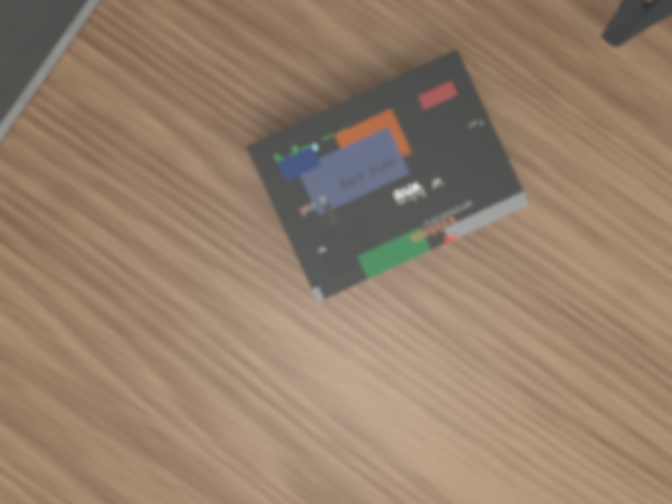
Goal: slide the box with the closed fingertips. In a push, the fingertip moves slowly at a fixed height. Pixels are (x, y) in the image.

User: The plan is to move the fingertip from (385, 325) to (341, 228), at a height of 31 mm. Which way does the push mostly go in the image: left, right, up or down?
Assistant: up

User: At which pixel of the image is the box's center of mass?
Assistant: (384, 177)

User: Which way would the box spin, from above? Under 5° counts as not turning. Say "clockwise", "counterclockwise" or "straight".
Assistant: clockwise
